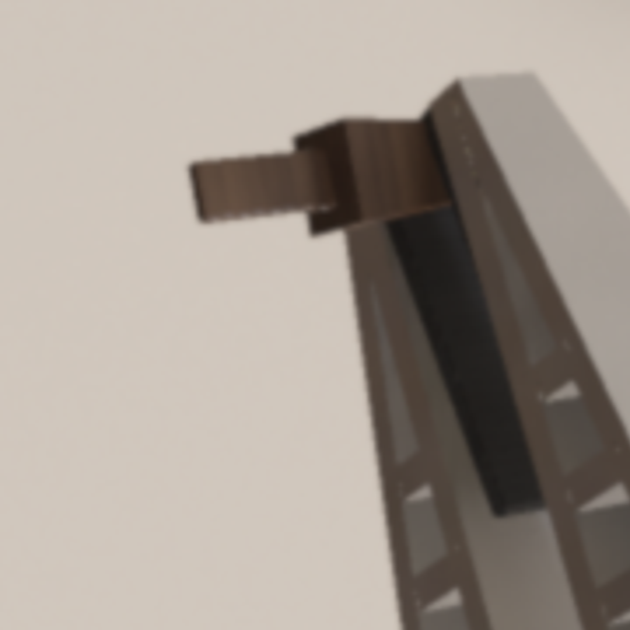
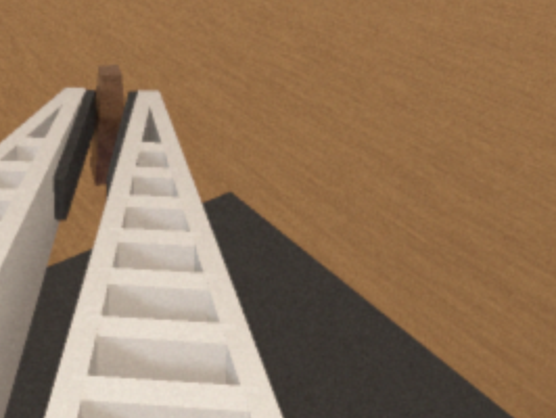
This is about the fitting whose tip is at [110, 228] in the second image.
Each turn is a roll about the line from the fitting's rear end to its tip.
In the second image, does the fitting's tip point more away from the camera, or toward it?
Away
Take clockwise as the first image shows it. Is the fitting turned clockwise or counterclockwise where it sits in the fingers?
Clockwise
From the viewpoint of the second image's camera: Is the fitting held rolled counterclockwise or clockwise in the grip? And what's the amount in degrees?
Counterclockwise, 16.6°
